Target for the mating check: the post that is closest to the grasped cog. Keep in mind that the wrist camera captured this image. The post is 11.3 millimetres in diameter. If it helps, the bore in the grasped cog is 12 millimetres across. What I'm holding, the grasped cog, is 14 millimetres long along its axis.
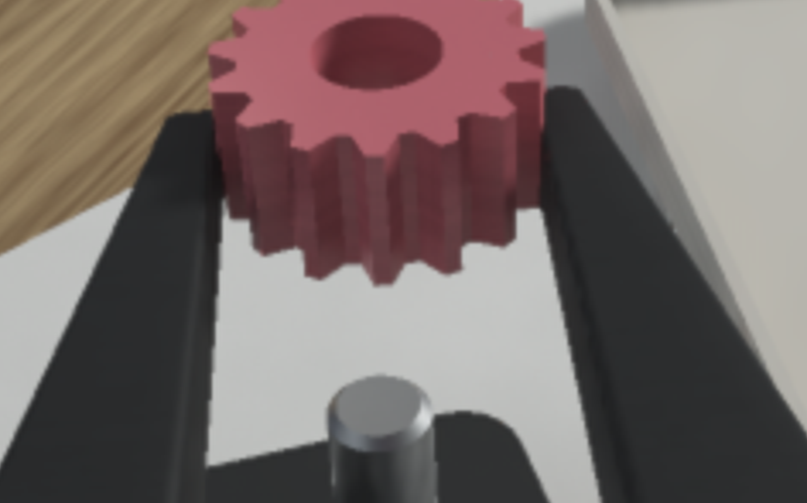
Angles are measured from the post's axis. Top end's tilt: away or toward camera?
toward

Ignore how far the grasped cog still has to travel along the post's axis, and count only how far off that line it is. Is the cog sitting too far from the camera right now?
No

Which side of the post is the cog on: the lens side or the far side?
the lens side

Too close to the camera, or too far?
Too close.

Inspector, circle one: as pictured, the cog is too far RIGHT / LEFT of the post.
Right
